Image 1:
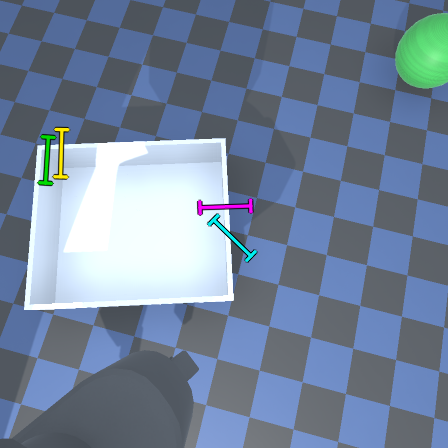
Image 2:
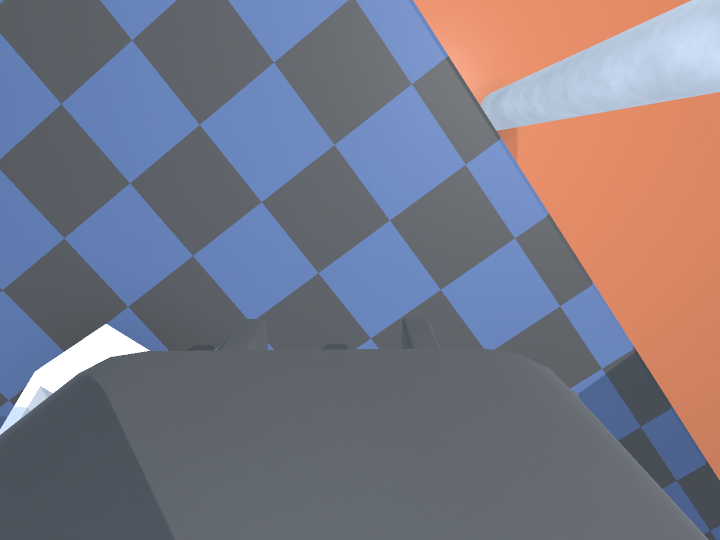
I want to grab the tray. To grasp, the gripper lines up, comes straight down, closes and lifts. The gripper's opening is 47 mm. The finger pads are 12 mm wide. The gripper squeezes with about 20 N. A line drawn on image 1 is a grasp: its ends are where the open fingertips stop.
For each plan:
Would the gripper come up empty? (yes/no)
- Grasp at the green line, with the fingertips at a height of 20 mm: yes
